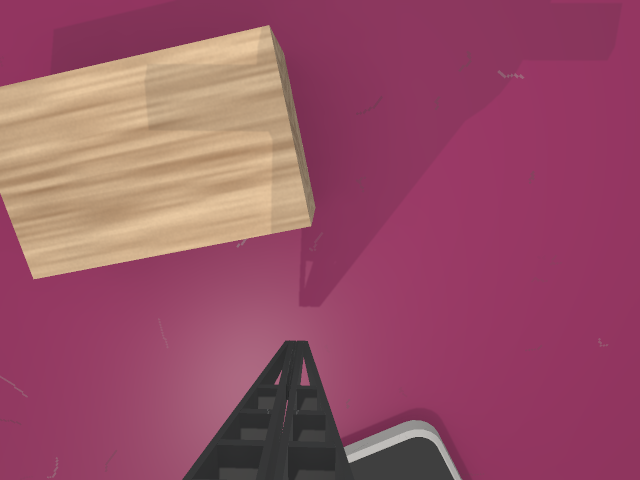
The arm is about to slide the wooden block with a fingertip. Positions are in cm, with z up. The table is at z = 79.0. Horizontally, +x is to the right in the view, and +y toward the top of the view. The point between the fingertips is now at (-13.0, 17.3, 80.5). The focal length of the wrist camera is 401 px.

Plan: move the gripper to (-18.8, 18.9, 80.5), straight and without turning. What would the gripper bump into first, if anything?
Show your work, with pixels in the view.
Path of the gripper's tip: (296, 346) to (116, 300)
Height above the table: 1.5 cm to 1.5 cm
Nothing is in the way.
Answer: Nothing

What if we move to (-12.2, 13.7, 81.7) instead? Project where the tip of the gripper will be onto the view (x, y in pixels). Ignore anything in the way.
(320, 467)
